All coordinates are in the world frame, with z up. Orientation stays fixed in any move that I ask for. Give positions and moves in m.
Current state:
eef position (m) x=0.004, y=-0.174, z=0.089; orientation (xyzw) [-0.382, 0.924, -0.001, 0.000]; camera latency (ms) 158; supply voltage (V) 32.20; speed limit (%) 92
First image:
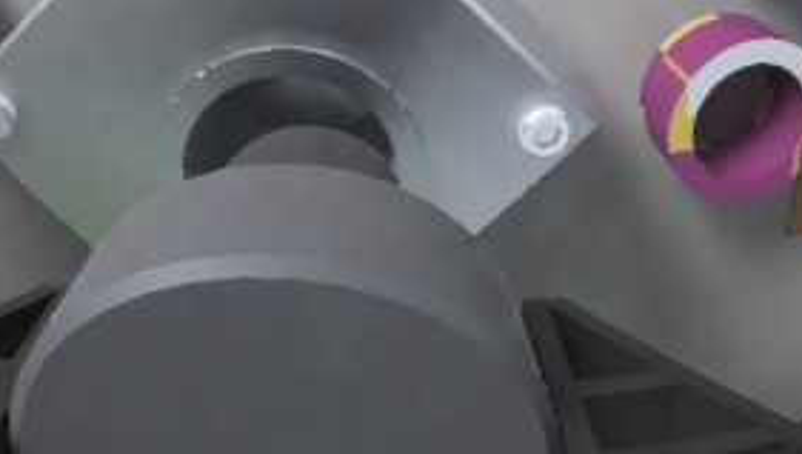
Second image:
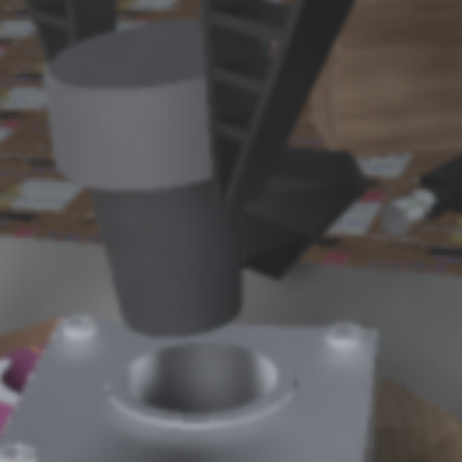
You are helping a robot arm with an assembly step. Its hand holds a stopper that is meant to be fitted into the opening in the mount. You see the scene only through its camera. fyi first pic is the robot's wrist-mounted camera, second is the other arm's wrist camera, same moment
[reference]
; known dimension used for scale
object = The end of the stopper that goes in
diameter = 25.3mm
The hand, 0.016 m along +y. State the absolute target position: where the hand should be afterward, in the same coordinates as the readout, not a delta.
x=0.004, y=-0.158, z=0.089
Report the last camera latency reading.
158 ms
